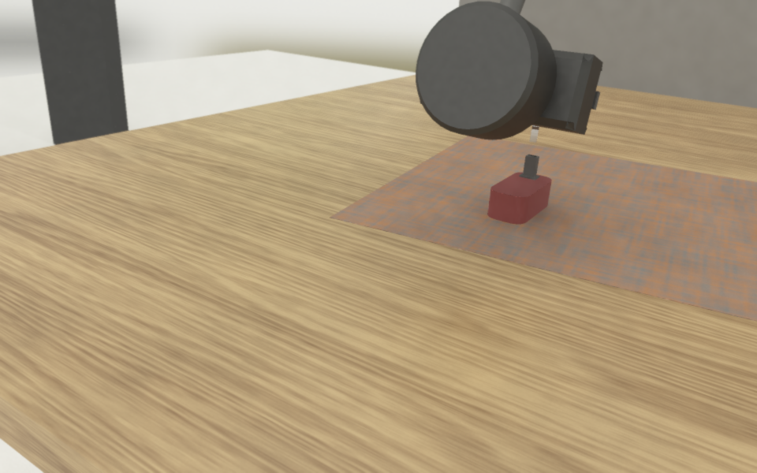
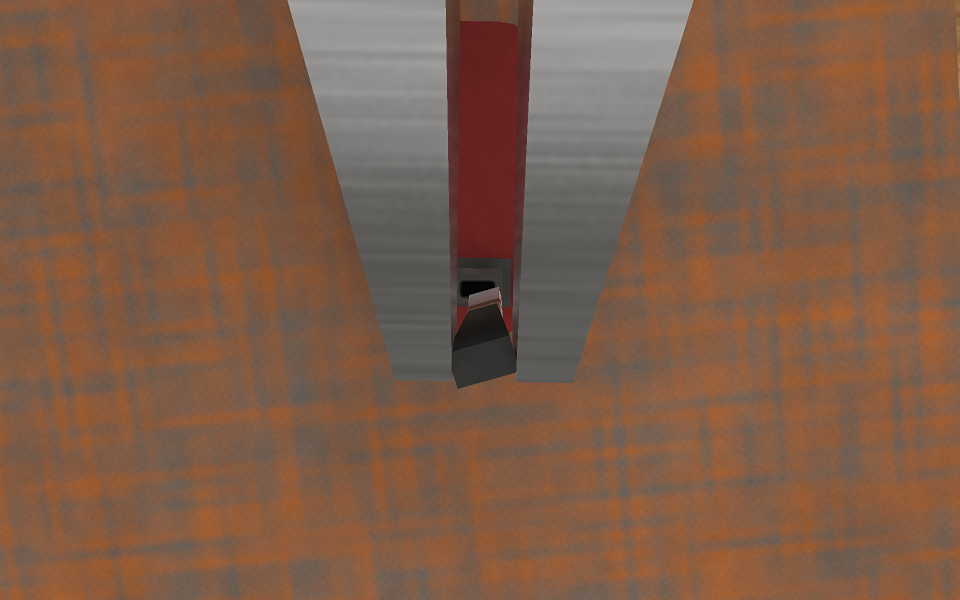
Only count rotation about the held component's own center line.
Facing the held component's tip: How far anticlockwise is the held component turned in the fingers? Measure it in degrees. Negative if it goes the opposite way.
-17
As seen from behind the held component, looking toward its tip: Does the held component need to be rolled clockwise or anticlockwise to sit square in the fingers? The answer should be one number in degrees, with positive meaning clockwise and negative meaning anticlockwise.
17
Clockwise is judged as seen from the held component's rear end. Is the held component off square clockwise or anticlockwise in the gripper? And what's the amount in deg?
Anticlockwise, 17°
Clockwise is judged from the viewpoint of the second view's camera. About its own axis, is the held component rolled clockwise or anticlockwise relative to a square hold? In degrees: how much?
Anticlockwise, 17°
